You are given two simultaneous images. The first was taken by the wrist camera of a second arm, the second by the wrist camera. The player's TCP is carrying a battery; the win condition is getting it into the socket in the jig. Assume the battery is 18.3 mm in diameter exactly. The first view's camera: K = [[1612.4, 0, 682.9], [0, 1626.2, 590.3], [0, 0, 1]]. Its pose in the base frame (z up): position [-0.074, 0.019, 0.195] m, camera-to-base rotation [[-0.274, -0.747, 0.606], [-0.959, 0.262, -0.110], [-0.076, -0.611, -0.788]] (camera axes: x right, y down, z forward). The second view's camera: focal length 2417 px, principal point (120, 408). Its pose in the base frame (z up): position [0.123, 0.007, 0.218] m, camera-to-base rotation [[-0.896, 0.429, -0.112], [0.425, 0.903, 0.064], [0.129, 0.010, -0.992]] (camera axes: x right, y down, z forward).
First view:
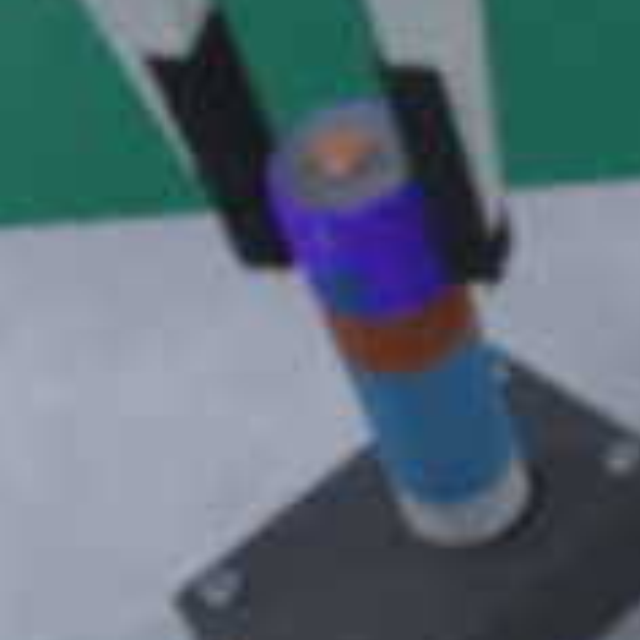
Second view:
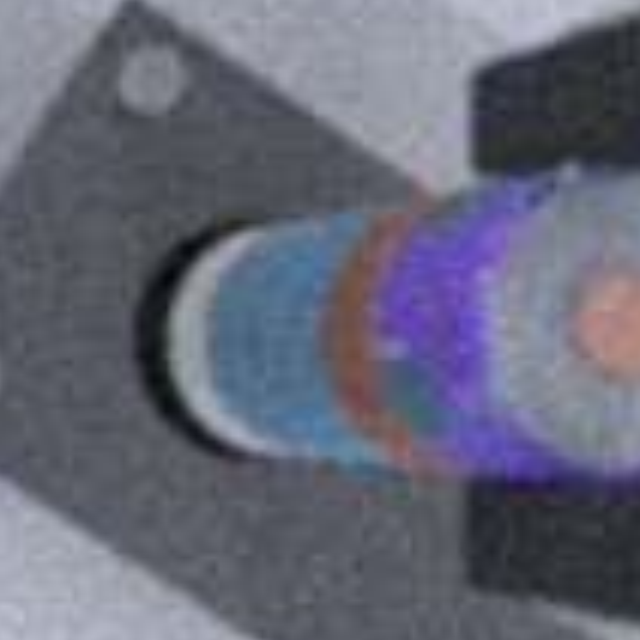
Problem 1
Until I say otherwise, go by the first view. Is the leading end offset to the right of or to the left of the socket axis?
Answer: Left

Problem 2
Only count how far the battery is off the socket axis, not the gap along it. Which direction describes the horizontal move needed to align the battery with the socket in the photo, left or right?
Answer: Right
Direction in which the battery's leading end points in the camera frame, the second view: [-0.24, -0.01, 0.97]

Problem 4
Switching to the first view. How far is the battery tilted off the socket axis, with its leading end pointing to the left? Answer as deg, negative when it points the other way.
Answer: -3

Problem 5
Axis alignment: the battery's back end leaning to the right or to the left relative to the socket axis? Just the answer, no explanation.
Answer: Left

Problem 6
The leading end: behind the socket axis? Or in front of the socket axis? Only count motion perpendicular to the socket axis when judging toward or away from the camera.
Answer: In front

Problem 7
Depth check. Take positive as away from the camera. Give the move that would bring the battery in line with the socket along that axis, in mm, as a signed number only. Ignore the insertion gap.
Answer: +1.5

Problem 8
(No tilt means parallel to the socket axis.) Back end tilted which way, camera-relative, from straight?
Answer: Toward the camera.

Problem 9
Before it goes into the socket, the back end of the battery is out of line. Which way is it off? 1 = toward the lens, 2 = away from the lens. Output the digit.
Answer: 1

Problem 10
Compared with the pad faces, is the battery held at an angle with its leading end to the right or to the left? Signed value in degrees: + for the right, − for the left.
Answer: 0
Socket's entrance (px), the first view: (473, 495)
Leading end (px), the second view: (276, 340)
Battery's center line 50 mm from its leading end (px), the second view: (515, 328)
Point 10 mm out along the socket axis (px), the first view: (460, 448)
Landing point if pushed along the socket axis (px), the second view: (270, 341)
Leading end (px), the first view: (466, 493)
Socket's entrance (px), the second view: (250, 339)
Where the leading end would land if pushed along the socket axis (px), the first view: (469, 504)
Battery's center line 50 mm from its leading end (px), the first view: (378, 251)
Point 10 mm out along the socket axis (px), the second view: (273, 337)
